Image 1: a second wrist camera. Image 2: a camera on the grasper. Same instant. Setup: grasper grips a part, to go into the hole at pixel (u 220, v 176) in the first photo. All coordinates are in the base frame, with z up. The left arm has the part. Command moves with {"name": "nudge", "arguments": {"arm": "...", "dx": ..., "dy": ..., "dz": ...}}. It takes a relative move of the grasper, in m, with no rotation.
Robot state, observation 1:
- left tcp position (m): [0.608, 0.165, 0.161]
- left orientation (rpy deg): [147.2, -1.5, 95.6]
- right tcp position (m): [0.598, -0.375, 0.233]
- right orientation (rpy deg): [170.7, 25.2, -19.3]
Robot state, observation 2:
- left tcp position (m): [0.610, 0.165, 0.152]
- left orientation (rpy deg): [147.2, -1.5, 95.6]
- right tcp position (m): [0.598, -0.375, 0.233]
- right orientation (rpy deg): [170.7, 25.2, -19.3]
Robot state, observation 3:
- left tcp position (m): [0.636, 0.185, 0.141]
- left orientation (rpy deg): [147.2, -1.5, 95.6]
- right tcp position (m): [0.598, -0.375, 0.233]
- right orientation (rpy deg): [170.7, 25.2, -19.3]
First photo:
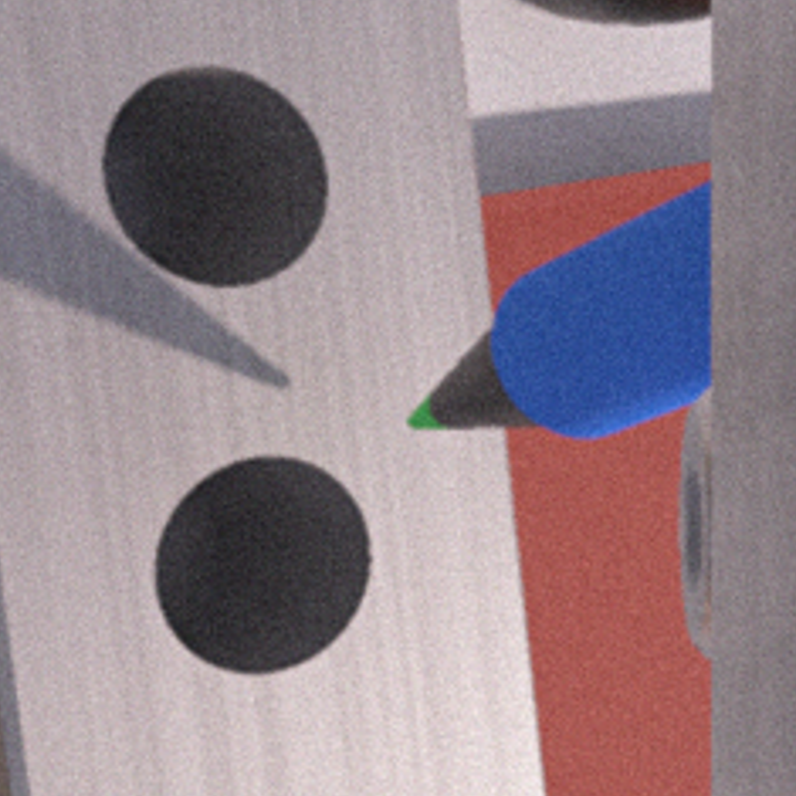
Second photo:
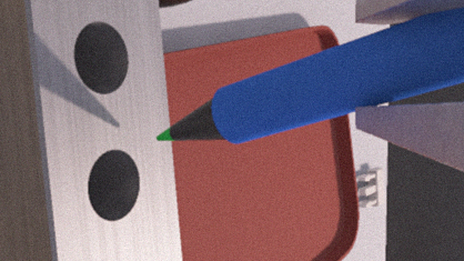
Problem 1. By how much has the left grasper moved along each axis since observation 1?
[0.028, 0.020, -0.020]

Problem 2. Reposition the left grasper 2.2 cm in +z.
{"name": "nudge", "arguments": {"arm": "left", "dx": 0.000, "dy": 0.000, "dz": 0.022}}
